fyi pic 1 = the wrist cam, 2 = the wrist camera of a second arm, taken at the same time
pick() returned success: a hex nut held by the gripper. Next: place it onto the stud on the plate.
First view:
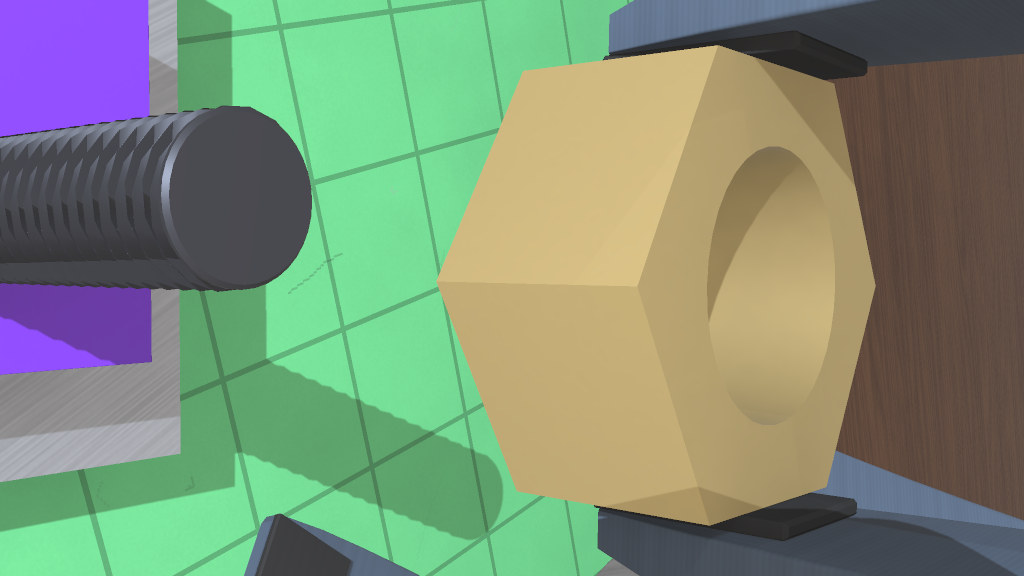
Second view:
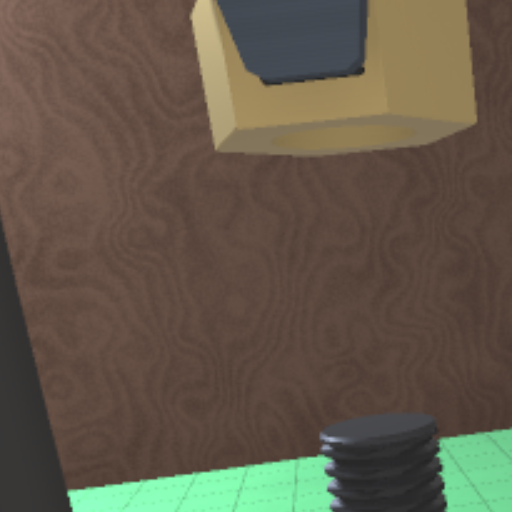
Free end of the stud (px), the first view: (244, 198)
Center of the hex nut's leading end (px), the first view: (587, 281)
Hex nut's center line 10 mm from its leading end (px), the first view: (693, 284)
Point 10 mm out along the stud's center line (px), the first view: (306, 195)
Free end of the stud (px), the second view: (378, 424)
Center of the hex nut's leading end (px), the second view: (344, 138)
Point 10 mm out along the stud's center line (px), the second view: (369, 363)
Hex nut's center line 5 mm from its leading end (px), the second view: (339, 98)
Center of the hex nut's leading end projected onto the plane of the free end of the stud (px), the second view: (385, 434)
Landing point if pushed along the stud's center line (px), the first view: (265, 275)

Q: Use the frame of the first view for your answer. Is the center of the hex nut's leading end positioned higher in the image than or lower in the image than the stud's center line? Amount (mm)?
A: 8.1 mm lower

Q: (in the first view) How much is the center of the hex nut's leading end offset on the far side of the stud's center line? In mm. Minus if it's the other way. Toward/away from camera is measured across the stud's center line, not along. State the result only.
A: 2.5

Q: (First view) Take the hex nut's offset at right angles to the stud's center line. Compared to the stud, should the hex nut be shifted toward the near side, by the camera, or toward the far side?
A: Toward the near side, 2.5 mm.

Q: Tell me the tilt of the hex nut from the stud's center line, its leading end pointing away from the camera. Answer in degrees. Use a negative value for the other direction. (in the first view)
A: 0

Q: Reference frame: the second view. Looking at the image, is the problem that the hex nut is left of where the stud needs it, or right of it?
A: It's right of it.

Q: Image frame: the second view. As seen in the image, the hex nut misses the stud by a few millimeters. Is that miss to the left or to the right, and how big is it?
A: To the right, 1.0 mm
